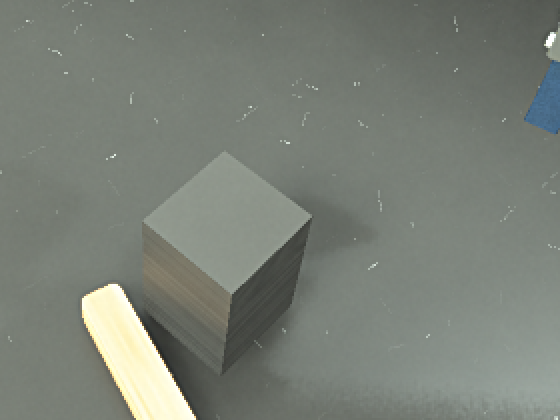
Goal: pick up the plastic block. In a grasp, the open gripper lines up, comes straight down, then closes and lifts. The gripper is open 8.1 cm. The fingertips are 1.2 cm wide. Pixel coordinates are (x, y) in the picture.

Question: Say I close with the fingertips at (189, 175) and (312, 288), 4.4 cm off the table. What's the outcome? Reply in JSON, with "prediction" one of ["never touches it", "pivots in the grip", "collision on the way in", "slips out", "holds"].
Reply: {"prediction": "holds"}
